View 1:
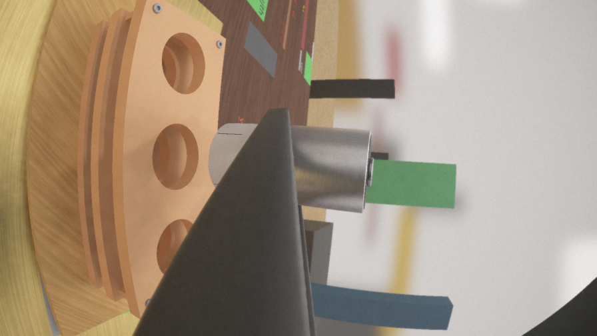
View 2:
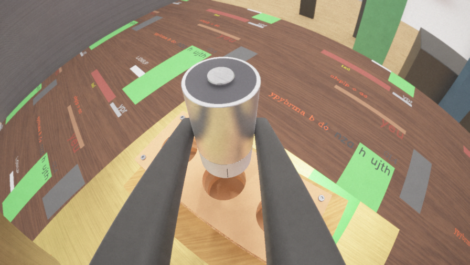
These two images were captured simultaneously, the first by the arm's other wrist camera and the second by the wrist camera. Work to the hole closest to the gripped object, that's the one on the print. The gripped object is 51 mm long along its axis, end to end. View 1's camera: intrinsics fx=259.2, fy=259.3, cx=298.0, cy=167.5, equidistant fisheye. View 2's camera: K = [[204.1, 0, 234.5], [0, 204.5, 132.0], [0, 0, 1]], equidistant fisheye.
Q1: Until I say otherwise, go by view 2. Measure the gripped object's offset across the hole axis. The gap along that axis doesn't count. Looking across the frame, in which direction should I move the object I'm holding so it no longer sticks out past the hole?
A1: To the left.

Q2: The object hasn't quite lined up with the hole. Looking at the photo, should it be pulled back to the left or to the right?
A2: It should be pulled back to the left.

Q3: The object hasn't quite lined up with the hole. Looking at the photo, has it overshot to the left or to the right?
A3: It has overshot to the right.

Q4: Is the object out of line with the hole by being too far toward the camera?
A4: No

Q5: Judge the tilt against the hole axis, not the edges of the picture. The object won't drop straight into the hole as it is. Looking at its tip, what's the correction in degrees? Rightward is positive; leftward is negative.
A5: +3°

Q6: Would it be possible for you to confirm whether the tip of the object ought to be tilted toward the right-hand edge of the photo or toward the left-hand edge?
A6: It ought to be tilted toward the right-hand edge.

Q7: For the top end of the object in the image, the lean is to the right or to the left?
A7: right
